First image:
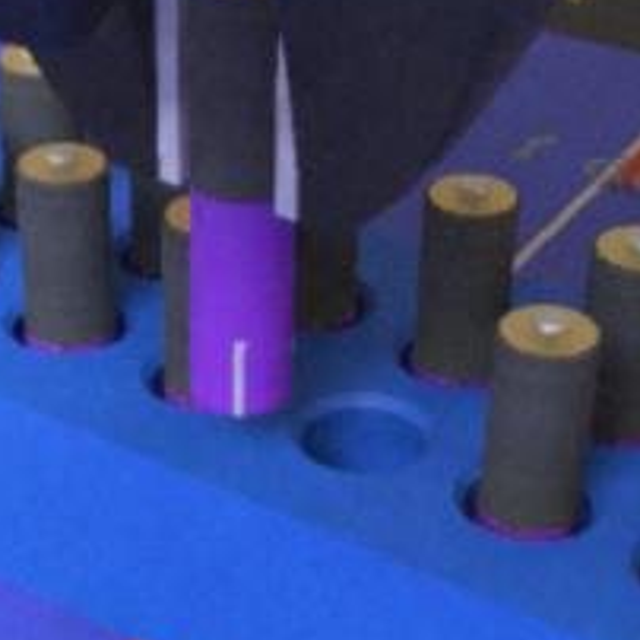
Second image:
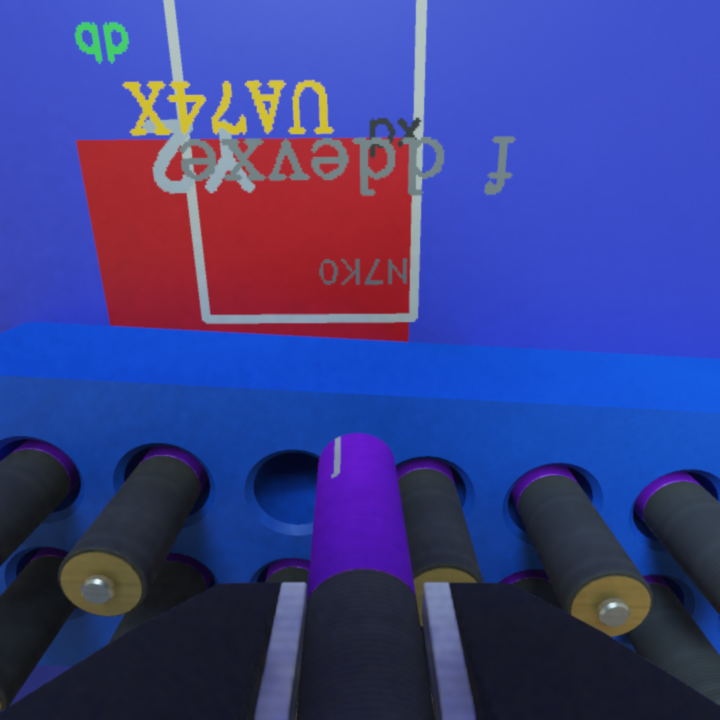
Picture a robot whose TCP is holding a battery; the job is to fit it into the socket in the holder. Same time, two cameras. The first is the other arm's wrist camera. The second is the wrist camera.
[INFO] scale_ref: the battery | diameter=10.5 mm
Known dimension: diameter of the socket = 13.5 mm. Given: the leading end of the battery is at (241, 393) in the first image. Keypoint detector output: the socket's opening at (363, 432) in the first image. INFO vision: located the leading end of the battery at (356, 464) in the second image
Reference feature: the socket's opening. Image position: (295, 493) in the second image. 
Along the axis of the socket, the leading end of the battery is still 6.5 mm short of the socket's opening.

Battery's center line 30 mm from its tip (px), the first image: (243, 117)
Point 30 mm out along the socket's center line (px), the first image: (377, 176)
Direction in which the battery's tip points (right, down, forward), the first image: [-0.01, 0.82, 0.57]
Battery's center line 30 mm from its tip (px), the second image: (364, 679)
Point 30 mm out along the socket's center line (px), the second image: (255, 674)
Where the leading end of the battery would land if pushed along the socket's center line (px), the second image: (357, 440)
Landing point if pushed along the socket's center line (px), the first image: (240, 445)
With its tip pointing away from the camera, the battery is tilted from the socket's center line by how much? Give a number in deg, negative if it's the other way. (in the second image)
-3
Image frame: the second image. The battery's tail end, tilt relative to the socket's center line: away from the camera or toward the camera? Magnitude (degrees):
Away, 3°
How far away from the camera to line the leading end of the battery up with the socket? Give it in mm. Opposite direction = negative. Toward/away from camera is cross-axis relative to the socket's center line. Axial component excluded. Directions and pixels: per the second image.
10.7
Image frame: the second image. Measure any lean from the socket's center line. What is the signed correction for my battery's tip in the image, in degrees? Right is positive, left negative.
2°
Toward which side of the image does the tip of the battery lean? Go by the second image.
Left
